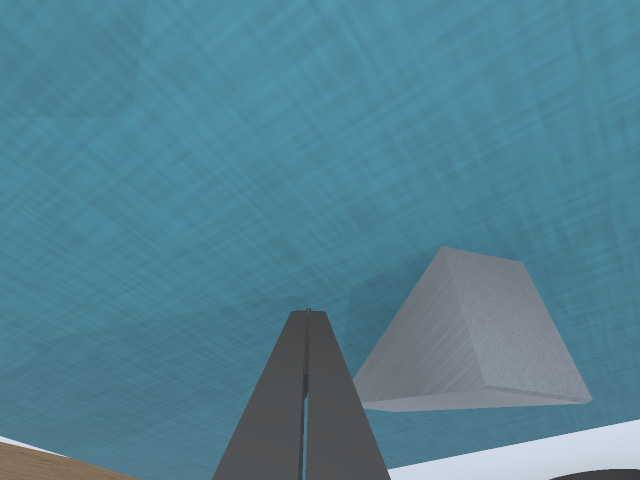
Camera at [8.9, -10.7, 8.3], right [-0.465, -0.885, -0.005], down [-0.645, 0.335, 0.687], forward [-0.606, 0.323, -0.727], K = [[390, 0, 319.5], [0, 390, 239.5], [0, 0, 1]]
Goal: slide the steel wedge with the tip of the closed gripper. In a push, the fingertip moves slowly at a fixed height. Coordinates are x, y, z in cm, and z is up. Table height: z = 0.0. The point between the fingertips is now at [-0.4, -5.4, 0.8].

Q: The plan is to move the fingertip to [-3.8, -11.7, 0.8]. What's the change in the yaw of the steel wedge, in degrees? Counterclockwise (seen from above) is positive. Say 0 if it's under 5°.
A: -32
